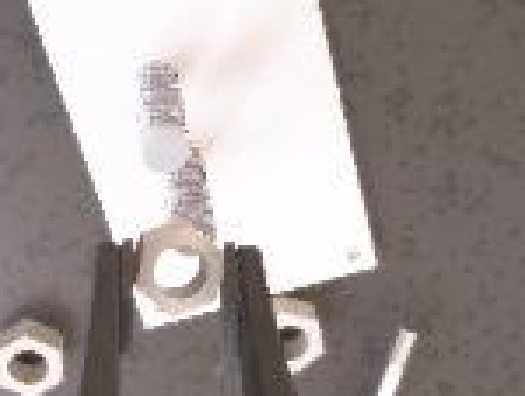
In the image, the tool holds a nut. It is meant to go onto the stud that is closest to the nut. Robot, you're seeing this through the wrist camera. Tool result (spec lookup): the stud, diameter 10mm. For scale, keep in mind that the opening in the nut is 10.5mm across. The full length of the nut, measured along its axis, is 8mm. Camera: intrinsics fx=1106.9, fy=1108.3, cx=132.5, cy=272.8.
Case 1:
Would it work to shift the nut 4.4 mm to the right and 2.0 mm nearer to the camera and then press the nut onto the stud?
Not yet. Tilt the nut's tail end 9° to the left and 14° further from the camera, pivoting on its leading end. Then make that move, and slide it straight on.
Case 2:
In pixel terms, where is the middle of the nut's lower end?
(173, 261)
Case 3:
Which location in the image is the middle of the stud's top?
(193, 238)
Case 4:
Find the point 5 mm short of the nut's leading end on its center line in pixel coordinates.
(178, 267)
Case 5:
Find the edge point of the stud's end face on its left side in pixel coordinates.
(169, 241)
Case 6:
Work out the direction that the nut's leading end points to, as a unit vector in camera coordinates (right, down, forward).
[-0.15, -0.25, 0.96]
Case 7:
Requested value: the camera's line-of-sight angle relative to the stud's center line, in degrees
29
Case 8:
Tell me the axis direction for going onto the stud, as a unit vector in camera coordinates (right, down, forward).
[-0.02, -0.50, 0.86]
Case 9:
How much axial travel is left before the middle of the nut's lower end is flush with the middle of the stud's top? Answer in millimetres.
4.8 mm
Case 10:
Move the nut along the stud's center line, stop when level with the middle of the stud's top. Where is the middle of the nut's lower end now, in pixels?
(172, 249)
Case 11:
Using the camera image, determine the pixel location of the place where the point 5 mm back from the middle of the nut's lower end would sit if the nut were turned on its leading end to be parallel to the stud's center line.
(175, 274)
